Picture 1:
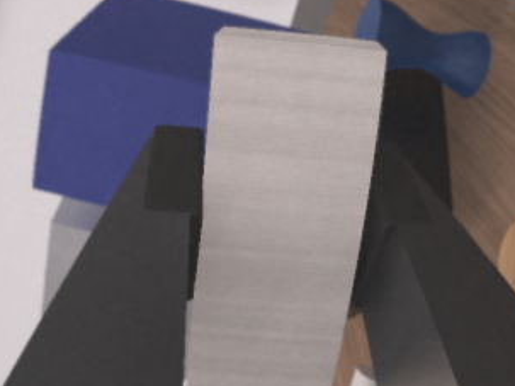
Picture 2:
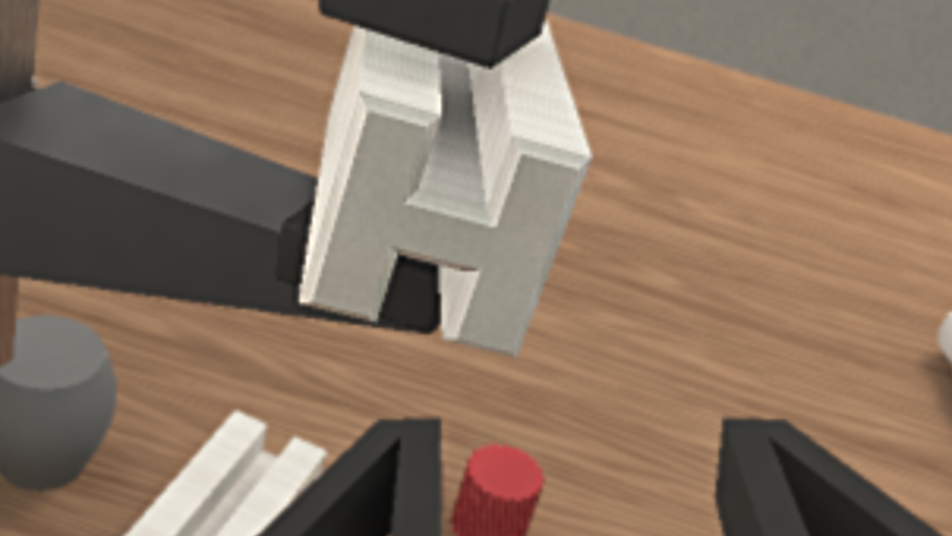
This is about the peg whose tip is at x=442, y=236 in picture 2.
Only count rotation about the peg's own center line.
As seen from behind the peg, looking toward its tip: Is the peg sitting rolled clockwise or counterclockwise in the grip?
Counterclockwise

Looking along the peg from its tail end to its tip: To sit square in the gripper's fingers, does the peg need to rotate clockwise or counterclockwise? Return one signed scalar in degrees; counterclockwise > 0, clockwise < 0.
-5.1
